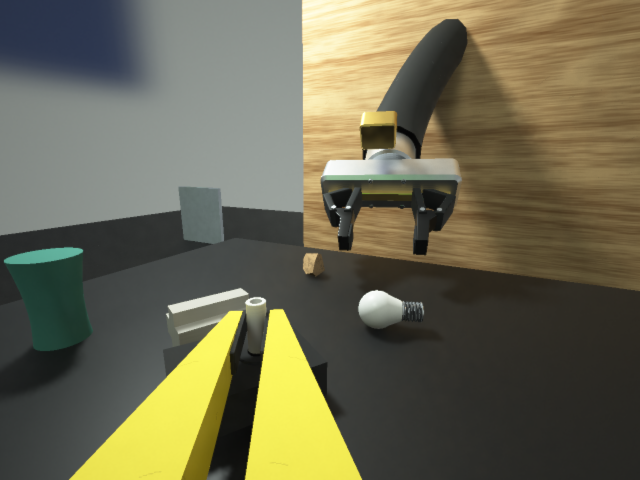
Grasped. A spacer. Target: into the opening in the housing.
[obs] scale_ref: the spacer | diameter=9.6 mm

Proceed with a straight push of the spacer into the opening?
Yes. It's lined up and straight, so slide it straight in.

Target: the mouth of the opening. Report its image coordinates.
(258, 350)

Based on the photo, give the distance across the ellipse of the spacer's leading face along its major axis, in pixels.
20

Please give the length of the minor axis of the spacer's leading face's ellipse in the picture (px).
11

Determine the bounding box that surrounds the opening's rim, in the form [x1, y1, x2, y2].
[248, 344, 267, 355]

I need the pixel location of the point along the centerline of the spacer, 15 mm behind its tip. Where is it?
(256, 320)

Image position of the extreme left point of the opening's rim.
(247, 351)

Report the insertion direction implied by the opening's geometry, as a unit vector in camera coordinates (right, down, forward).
[-0.01, 0.97, 0.25]

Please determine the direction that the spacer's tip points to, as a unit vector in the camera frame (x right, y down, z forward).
[-0.01, 0.97, 0.25]

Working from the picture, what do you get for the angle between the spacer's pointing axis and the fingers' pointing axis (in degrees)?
90

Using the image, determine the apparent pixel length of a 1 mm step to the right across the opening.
2.0

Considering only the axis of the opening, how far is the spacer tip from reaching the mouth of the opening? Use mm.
1.2 mm

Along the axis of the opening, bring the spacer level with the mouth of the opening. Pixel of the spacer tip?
(258, 350)
